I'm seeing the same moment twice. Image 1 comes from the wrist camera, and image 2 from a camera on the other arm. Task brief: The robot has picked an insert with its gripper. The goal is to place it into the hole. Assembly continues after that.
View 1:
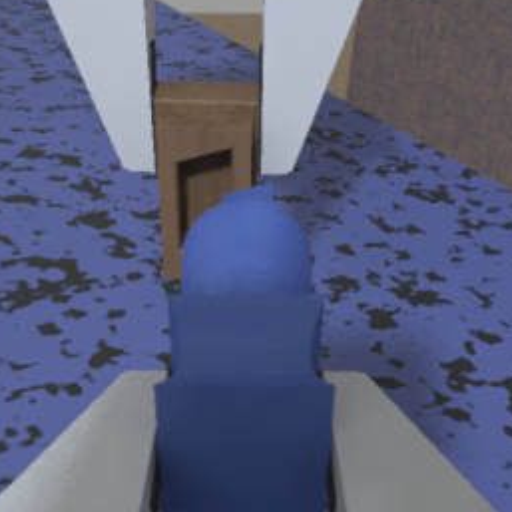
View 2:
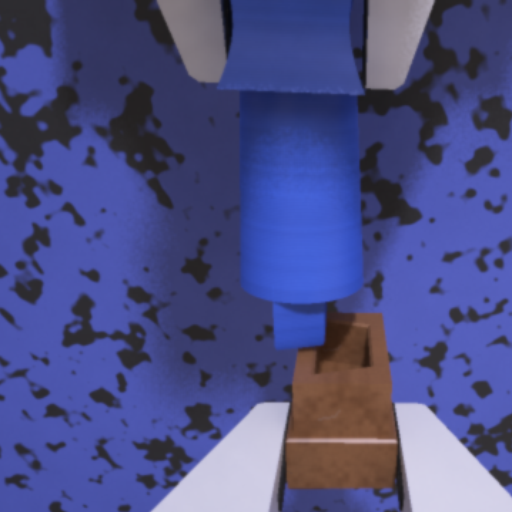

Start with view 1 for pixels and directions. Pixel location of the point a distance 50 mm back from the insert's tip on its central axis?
(245, 389)

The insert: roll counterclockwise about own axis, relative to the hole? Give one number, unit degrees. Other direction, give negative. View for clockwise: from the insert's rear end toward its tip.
-0.2

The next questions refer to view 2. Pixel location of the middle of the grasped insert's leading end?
(303, 327)

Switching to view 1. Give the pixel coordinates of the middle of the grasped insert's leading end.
(247, 233)

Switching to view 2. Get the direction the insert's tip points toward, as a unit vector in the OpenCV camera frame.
[-0.04, 0.90, 0.43]

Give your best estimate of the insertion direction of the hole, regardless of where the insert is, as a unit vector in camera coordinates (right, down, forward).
[-0.04, 0.90, 0.43]

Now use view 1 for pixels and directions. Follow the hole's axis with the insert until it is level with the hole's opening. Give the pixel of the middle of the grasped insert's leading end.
(247, 229)

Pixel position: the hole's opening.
(205, 209)

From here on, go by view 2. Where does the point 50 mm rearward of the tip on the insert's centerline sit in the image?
(298, 76)

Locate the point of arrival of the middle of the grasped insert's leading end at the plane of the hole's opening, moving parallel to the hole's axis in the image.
(303, 334)

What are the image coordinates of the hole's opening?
(343, 343)

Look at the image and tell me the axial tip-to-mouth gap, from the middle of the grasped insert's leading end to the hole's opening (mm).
1.7 mm

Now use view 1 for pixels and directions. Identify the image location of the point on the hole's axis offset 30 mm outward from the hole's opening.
(197, 289)

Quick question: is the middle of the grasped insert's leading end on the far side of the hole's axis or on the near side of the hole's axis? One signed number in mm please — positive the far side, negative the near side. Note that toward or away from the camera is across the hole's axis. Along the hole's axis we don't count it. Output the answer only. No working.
4.1

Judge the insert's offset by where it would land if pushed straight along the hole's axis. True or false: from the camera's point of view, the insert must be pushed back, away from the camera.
False
